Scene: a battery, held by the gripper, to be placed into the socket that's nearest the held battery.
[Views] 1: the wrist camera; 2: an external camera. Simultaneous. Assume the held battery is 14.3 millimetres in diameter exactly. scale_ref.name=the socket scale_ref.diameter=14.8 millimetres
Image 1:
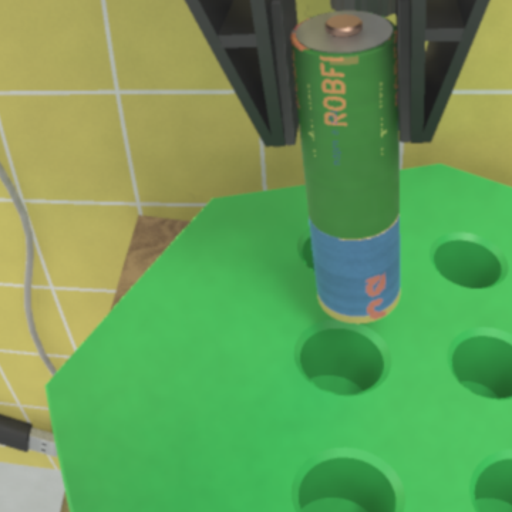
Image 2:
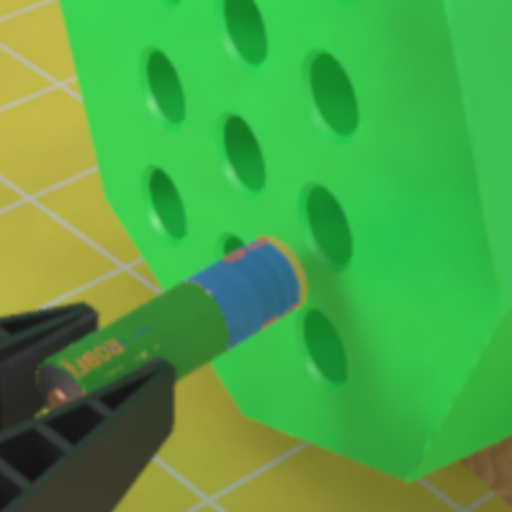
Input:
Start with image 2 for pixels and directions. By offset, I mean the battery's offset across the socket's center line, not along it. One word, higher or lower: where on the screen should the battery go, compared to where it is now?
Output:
higher
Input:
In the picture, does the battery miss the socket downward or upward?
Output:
It misses downward in the picture.
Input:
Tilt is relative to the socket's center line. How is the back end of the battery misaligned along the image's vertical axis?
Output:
Tilted down
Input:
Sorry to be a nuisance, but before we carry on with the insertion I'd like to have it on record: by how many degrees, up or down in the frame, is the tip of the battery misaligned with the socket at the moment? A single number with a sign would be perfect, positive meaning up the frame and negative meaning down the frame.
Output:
+8°
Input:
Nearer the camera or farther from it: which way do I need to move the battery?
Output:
Nearer the camera.
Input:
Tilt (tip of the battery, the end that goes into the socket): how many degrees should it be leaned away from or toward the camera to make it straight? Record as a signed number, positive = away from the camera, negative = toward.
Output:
-8°
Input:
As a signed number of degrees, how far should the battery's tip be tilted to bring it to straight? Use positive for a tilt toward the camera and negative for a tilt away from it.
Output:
+8°
